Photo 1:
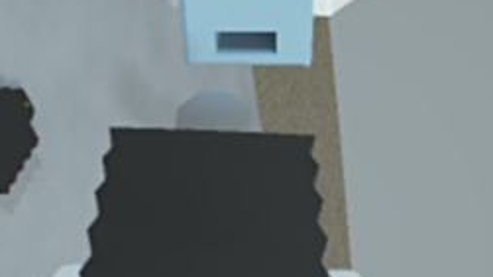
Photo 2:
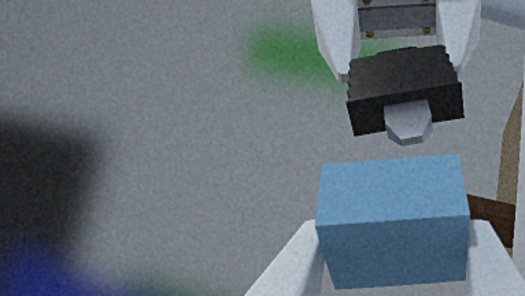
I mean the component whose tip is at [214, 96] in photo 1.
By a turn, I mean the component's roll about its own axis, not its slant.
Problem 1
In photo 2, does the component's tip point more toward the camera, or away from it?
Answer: toward

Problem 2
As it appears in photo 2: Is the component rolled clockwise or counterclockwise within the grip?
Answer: counterclockwise
